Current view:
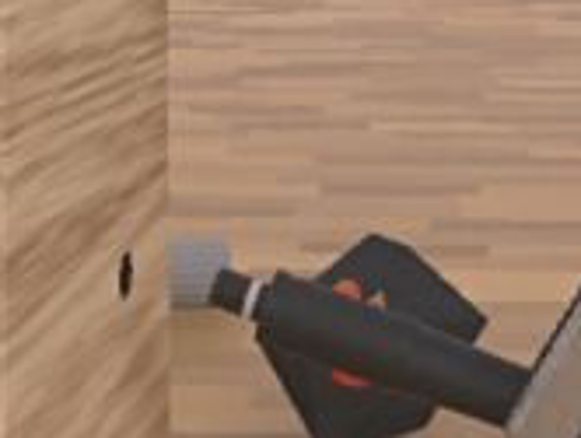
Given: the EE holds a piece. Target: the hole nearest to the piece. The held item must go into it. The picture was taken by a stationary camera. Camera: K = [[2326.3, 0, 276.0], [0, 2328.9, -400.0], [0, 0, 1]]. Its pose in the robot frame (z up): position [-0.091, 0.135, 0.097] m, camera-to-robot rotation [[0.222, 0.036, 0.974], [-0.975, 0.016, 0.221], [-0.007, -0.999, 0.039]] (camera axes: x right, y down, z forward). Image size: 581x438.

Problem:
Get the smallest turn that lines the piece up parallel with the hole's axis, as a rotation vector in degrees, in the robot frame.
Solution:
[-17, 0, 0]
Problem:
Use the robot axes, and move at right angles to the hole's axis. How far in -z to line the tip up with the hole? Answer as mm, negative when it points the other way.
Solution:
0.8
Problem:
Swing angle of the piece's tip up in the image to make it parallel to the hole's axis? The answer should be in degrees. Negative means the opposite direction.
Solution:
-17
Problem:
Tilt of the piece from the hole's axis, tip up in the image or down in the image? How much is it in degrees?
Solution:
Up, 17°
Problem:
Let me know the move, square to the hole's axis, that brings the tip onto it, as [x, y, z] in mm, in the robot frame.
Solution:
[5.5, 0.0, -0.8]
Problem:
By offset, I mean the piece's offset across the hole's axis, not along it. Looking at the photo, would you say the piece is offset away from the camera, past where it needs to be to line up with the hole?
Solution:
No
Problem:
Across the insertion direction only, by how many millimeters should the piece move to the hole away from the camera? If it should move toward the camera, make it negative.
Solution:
+5.6 mm
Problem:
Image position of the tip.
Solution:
[215, 285]
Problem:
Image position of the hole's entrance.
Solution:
[125, 275]
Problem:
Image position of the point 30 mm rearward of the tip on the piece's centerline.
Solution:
[495, 390]
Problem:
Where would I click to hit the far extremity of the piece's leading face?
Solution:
[218, 285]
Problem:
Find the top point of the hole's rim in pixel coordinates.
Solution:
[127, 252]
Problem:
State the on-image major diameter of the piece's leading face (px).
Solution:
41 px
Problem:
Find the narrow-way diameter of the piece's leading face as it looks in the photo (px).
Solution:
6 px
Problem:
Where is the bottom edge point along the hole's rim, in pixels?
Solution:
[124, 297]
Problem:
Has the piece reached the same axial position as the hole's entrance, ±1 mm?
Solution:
No
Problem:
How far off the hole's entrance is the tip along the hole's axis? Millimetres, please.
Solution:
11.2 mm
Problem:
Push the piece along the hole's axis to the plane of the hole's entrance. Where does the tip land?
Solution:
[110, 280]
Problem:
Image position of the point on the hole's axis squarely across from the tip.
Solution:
[228, 280]
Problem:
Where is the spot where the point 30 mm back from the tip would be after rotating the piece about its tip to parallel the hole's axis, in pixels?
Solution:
[508, 300]
